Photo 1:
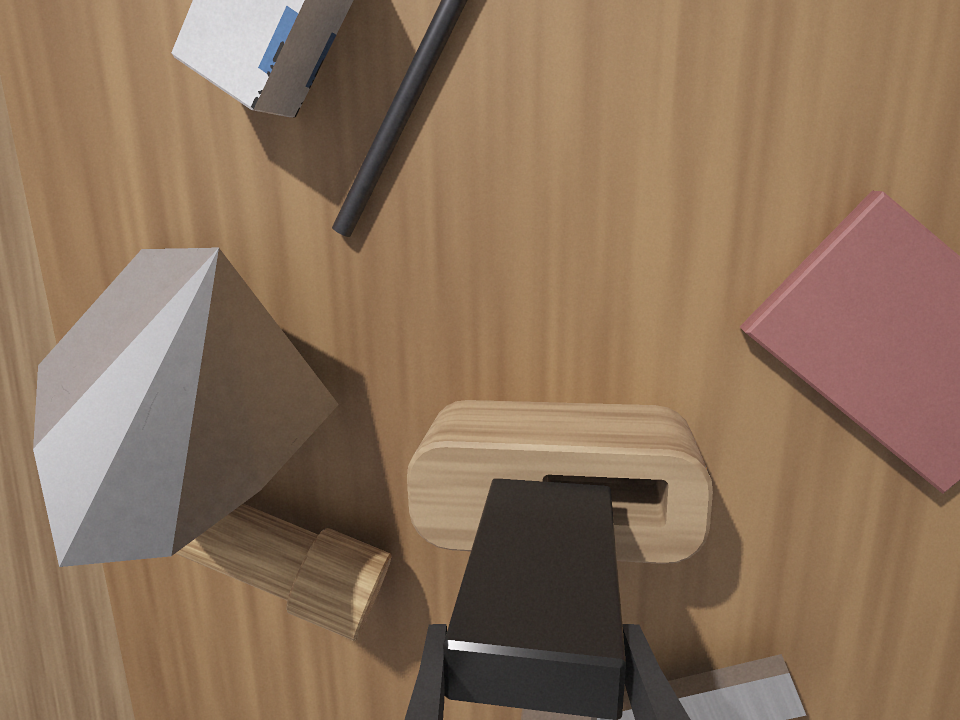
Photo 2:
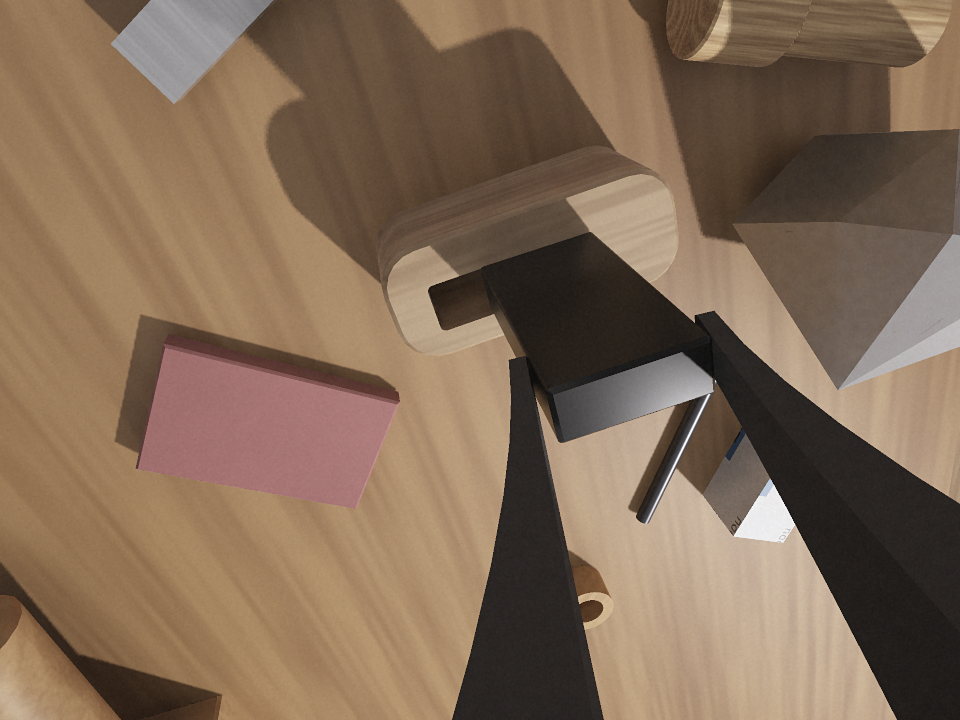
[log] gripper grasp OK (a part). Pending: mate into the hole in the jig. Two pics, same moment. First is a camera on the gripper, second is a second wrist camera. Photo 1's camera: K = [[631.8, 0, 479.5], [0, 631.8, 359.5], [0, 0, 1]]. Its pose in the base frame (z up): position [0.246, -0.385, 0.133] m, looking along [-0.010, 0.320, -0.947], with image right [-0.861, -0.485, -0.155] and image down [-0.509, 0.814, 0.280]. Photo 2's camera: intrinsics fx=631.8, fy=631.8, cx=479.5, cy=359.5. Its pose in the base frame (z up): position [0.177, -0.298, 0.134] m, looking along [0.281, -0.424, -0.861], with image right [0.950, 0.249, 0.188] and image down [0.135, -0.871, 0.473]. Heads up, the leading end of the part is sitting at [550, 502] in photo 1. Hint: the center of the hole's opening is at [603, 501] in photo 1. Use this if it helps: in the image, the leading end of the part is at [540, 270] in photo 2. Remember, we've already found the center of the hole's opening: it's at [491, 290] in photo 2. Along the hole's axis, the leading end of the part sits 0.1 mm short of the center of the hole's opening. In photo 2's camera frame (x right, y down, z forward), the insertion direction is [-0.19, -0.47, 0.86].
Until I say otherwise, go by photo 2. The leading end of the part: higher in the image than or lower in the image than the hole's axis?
Higher
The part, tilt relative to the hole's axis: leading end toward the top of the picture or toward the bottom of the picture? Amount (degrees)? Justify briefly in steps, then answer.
Leading end at [540, 270]
30 mm back along its center line: [594, 340]
If it were straight, that would be at [594, 340]
The difference has a component of 0.0 px toward the top of the picture
At about 5.98 px/mm, that's 0.0 / 5.98 = 0.0 mm
Its tail end leans asin(0.0 / 30) = 0° that way
=> 0 degrees
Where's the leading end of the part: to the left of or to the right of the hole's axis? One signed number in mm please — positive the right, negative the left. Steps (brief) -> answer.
Leading end at [540, 270], hole at [491, 290]
Gap along the axis ≈ 0.1 mm
Pushed straight in, it lands at [540, 269]
Its miss has a component of 48.4 px to the right
Scale that way ≈ 5.11 px/mm
Offset = 48.4 / 5.11 = 9.5 mm
=> 9.5
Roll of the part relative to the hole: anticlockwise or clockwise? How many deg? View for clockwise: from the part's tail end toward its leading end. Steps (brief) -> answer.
Across its leading end, its midline runs from [488, 286] to [592, 253]
Matched to the hole, that would run from [488, 288] to [591, 252]
So it's rolled about 1° clockwise
=> 1 degree clockwise
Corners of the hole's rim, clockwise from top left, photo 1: [542, 474], [668, 480], [665, 527], [542, 520]
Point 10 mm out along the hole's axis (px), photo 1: [605, 529]
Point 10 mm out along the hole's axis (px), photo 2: [502, 311]
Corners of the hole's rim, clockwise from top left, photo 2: [426, 287], [542, 247], [553, 293], [442, 332]
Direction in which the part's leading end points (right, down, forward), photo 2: [-0.19, -0.47, 0.86]
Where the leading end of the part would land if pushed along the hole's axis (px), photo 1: [550, 501]
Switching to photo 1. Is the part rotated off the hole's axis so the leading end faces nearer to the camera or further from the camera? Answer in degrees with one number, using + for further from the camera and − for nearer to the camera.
0
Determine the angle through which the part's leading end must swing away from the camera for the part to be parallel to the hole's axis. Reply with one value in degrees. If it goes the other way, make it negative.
0
